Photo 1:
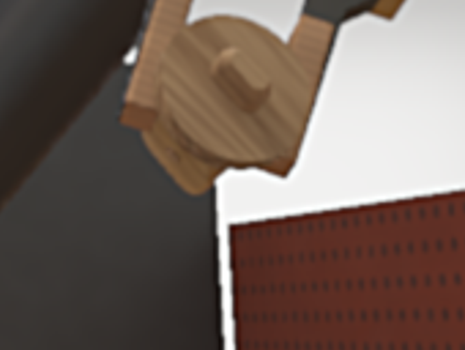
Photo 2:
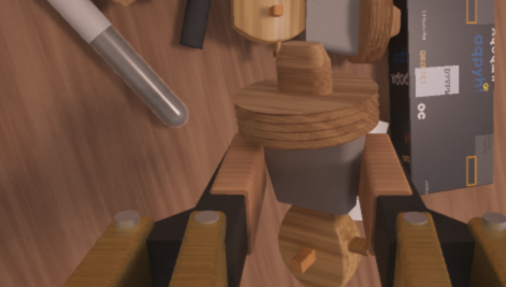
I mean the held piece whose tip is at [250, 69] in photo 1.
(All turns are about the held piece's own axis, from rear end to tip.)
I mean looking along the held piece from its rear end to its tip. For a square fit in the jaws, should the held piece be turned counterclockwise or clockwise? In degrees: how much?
31° clockwise

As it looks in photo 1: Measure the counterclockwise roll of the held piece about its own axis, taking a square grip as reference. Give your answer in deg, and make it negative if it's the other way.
-31
